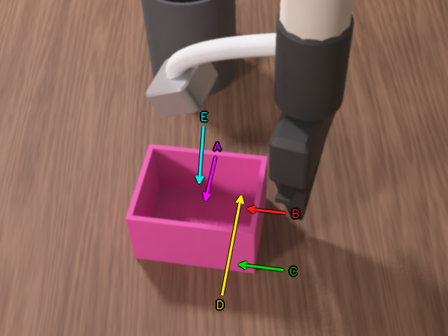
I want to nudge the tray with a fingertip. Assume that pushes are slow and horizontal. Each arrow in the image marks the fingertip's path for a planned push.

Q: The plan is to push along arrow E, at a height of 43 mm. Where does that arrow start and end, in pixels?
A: From [203, 126] to [199, 182]

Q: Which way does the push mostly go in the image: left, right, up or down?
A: down

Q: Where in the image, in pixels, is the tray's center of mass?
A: [201, 211]

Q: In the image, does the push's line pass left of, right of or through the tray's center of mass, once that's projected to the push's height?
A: Through it

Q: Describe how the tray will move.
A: It slides along with almost no turn.
